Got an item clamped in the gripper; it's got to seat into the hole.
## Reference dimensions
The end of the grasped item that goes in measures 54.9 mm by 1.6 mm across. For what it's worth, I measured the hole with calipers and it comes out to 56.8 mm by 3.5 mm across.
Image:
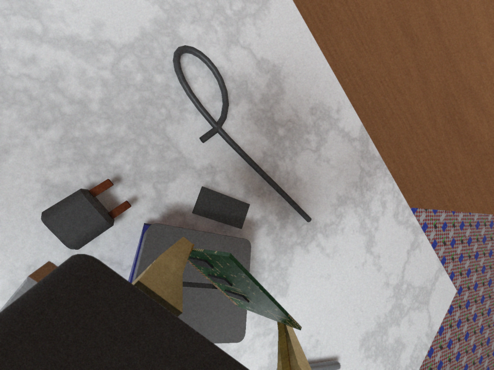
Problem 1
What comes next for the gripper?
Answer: Swing the item's rear end 15° to the left and 8° toward the top of the picture, pivoting on its leading end. Turn it 29° anticlockwise, as seen from its rear end. Shift the item 2 mm to the right and 5 mm toward the bottom of the picture. Then guide it straight in.
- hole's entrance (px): [183, 284]
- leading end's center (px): [208, 278]
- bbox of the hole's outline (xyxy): [143, 278, 218, 289]
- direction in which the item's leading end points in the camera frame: [-0.68, 0.13, 0.72]

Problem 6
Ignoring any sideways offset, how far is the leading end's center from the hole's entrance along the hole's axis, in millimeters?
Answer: Can't tell exactly when looking along the axis: about 45 to 65 mm. A look from the side would help.
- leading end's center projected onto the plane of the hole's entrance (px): [181, 277]
